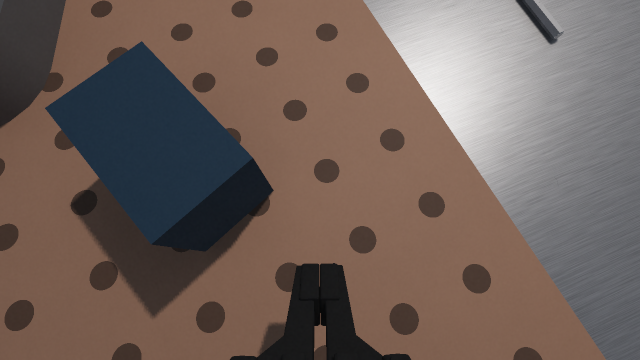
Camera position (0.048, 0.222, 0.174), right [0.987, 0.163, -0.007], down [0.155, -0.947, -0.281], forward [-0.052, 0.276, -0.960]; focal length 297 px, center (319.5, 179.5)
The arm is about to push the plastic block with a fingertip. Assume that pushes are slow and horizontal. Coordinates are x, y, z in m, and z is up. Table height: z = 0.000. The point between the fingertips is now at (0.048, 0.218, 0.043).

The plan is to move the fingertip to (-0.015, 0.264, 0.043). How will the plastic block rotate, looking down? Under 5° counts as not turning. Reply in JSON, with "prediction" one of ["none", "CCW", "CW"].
{"prediction": "CCW"}
